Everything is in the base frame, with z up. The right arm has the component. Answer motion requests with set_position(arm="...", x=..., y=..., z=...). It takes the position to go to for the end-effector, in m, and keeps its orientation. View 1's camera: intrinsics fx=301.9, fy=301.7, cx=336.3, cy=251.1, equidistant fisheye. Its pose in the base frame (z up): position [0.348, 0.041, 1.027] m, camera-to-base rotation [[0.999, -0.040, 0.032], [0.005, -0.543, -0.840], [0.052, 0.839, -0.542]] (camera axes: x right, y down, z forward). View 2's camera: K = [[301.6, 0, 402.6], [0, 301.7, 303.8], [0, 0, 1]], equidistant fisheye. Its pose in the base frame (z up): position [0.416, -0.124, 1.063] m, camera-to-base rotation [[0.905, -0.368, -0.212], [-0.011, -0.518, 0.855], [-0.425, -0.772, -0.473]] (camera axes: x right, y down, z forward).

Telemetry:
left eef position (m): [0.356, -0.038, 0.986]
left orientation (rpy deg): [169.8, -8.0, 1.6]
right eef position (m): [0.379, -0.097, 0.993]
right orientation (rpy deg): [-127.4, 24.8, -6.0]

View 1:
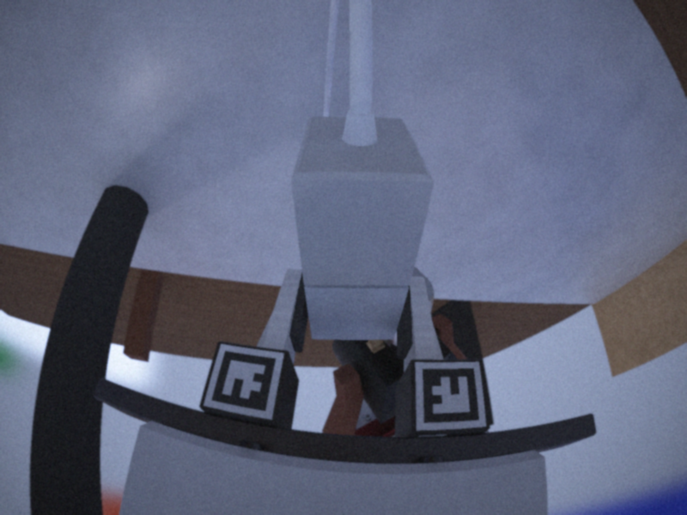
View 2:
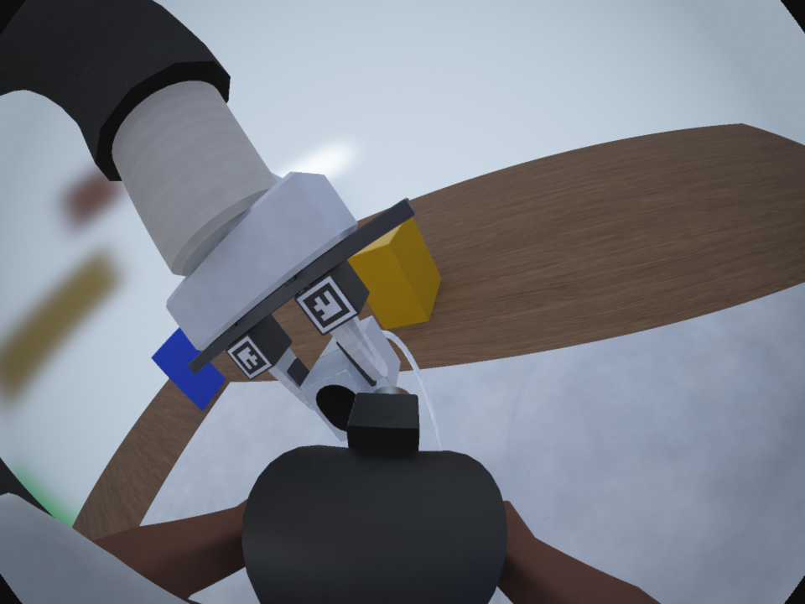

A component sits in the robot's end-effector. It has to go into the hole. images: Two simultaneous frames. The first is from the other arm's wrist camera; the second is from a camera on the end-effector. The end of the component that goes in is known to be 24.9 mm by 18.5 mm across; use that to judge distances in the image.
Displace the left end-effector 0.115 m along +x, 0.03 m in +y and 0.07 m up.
set_position(arm="left", x=0.471, y=-0.008, z=1.056)
